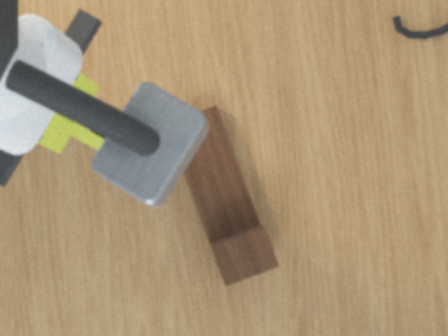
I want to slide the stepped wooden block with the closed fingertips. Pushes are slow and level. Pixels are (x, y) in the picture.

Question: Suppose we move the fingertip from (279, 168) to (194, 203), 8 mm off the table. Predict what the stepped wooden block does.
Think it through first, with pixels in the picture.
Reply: In the picture, it goes mostly left.
The center of mass is at (228, 215).
The push's line passes above the center of mass.
Pushing left, above the center of mass, turns it counterclockwise.
Answer: It slides, and turns counterclockwise by about 50° (seen from above).
